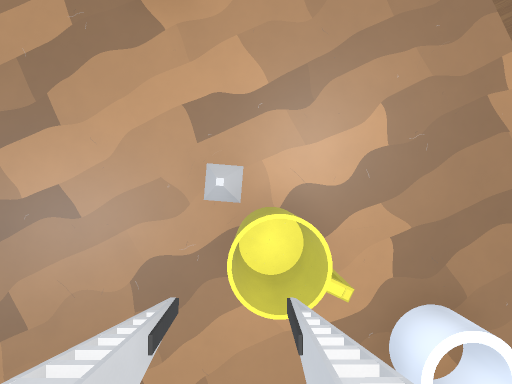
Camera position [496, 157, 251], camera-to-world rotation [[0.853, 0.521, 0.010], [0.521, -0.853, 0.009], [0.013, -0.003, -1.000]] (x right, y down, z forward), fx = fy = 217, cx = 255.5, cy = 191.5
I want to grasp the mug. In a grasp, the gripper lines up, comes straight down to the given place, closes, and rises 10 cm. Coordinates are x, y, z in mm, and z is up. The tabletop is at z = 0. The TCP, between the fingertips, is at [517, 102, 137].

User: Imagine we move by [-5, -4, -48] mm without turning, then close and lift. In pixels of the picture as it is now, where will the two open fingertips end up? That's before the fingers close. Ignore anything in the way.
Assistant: [192, 273] and [268, 273]

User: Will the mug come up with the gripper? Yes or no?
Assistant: No

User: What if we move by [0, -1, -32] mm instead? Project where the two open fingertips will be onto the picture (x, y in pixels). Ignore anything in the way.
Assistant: [194, 281] and [278, 281]

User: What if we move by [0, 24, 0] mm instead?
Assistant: [202, 266] and [310, 266]

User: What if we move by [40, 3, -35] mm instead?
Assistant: [249, 304] and [330, 304]
